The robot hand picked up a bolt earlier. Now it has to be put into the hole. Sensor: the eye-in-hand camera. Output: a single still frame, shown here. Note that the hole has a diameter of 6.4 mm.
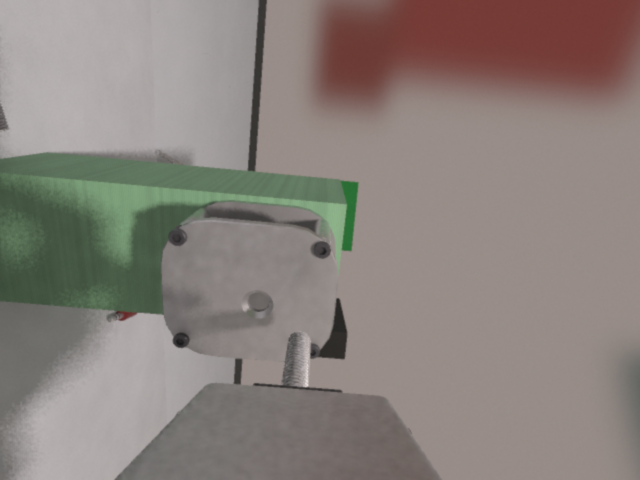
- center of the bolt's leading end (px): (299,340)
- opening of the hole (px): (257,304)
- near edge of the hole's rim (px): (259,294)
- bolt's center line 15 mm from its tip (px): (295,379)
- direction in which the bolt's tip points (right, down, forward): [0.01, -0.32, 0.95]
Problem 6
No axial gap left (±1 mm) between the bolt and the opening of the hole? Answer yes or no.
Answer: no
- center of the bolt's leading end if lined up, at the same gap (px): (248,330)
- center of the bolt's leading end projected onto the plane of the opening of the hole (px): (302,313)
